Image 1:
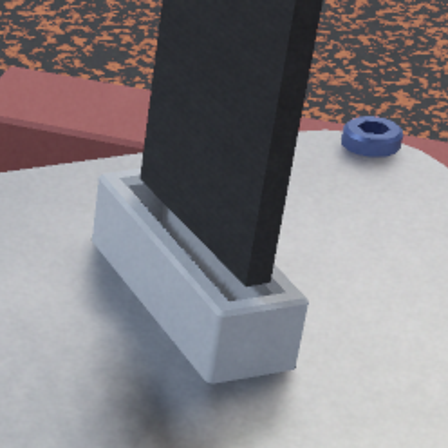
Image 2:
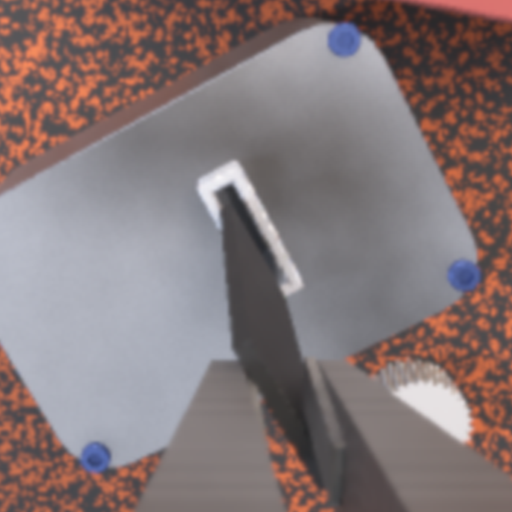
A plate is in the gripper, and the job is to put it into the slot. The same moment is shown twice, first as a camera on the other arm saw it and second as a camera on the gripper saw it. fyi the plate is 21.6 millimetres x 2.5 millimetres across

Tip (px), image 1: [201, 230]
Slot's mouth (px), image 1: [198, 232]
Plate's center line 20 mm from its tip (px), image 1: [233, 26]
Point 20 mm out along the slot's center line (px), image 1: [229, 32]
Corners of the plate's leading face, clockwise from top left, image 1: [139, 180], [162, 177], [270, 284], [245, 288]
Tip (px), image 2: [252, 251]
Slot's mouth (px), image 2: [250, 238]
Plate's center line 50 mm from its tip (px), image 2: [270, 344]
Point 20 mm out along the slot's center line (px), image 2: [256, 267]
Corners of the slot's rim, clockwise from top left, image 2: [213, 193], [233, 182], [288, 283], [268, 293]
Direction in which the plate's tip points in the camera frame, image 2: [0.04, -0.21, 0.98]
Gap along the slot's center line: 1 mm
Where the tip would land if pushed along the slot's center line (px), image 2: [251, 249]
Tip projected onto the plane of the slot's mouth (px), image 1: [199, 243]
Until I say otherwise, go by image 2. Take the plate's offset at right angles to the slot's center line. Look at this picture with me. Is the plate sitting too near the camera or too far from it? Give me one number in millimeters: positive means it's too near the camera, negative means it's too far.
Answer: -2 mm
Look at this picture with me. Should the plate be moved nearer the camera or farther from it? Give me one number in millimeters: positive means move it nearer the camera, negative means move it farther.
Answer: +2 mm
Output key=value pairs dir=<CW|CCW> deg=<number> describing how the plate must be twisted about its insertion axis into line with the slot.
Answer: dir=CW deg=2
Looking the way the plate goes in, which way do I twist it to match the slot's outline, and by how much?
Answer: Clockwise, 2°
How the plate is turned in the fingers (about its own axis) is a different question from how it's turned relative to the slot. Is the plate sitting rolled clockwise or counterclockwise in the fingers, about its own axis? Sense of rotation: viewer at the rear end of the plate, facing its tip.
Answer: Counterclockwise
